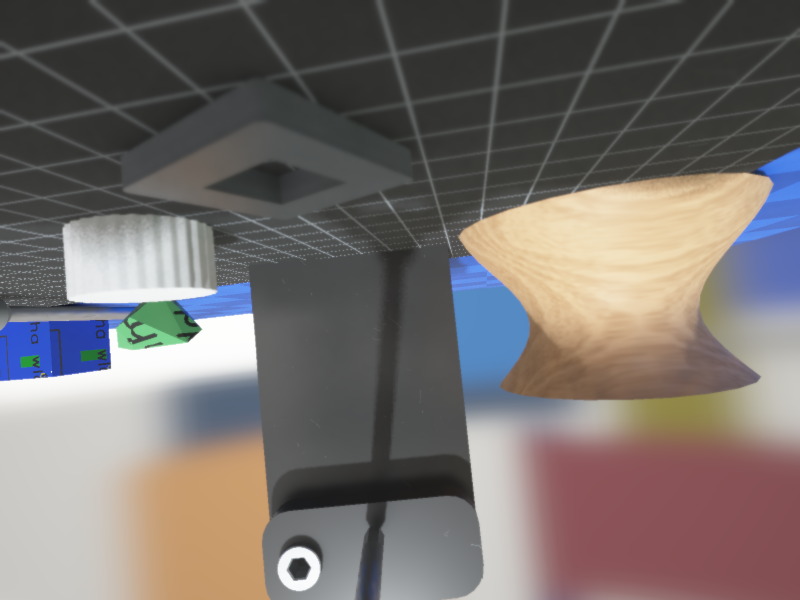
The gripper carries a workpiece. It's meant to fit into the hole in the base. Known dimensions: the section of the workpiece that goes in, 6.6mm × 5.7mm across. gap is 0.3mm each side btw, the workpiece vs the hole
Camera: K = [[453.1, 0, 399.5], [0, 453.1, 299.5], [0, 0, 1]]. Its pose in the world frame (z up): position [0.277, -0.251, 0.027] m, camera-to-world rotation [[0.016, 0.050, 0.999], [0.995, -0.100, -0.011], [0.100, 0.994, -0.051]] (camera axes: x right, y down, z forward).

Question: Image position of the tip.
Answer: x=374, y=534
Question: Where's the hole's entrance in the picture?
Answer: x=298, y=568
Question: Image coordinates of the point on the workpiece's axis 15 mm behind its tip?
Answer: x=371, y=560
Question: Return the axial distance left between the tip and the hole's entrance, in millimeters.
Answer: 0.3
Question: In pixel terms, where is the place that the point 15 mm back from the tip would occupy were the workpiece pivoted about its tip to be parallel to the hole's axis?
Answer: x=370, y=558
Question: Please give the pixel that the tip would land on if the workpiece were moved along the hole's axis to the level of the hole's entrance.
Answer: x=374, y=534
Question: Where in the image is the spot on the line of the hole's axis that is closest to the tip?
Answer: x=298, y=569
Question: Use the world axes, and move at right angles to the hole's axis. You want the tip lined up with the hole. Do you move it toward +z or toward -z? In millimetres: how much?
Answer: 8.8 mm +z
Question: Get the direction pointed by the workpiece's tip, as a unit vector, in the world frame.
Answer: [1.00, -0.01, -0.05]
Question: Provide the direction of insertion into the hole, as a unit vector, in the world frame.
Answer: [1.00, 0.00, 0.00]
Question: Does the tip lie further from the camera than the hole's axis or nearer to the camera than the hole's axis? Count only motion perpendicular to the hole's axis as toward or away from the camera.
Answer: nearer
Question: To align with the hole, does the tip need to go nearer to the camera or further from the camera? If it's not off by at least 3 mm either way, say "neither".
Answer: further
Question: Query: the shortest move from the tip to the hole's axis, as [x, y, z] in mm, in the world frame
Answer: [0.0, -26.0, 8.8]
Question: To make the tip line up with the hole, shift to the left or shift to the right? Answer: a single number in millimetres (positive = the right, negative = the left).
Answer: -20.5
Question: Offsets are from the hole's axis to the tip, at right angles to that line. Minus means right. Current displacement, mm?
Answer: -20.5 mm
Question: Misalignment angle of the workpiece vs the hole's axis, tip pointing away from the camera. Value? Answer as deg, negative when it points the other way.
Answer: -2
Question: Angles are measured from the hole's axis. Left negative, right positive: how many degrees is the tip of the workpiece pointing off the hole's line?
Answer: -2°
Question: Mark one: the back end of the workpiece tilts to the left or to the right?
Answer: right
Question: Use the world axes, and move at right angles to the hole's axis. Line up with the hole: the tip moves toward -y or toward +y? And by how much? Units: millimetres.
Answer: 26.0 mm -y
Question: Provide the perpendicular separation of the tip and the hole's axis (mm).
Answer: 27.4
